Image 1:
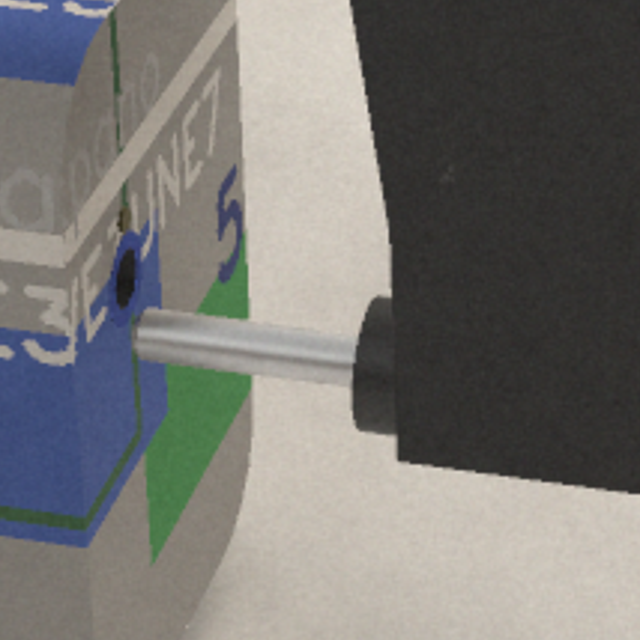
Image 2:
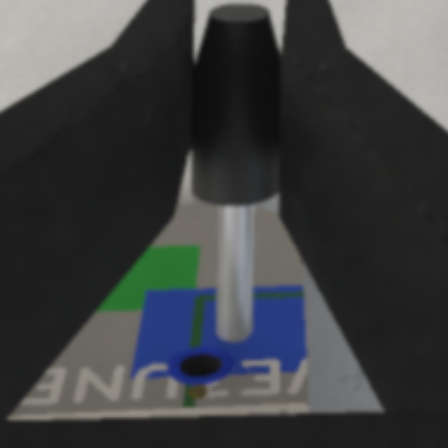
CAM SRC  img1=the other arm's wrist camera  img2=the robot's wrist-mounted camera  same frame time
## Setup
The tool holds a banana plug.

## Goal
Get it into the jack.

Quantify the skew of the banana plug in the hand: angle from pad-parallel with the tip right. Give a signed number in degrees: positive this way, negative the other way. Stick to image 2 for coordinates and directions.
0
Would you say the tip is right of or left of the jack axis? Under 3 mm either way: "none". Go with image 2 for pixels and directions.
right
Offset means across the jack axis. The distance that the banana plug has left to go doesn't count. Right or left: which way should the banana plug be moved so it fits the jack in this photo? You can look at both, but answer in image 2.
left
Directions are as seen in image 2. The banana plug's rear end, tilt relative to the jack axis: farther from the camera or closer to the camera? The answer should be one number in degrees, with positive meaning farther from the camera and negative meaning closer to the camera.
0
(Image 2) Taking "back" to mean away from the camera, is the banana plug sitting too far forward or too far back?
too far back
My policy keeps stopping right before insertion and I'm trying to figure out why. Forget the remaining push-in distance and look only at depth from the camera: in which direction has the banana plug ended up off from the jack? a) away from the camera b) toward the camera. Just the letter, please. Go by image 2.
a
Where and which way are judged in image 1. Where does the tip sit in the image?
(137, 332)
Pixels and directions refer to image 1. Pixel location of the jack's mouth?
(125, 278)
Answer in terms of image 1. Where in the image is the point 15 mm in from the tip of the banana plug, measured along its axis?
(330, 358)
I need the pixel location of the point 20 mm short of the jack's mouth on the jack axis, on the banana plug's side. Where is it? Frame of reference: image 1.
(381, 312)
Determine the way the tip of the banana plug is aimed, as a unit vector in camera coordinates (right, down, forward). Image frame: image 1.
[-0.98, -0.13, 0.15]
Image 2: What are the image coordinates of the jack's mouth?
(200, 365)
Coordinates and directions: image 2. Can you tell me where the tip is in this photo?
(234, 335)
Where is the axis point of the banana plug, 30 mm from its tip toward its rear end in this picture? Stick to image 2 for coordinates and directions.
(238, 83)
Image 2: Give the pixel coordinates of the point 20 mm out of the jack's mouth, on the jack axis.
(203, 196)
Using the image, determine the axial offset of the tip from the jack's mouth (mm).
2 mm
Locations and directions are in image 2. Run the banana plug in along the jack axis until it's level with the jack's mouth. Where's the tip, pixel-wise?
(233, 352)
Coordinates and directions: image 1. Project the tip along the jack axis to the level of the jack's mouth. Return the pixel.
(111, 329)
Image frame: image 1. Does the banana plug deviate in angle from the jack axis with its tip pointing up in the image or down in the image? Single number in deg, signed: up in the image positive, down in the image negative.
0
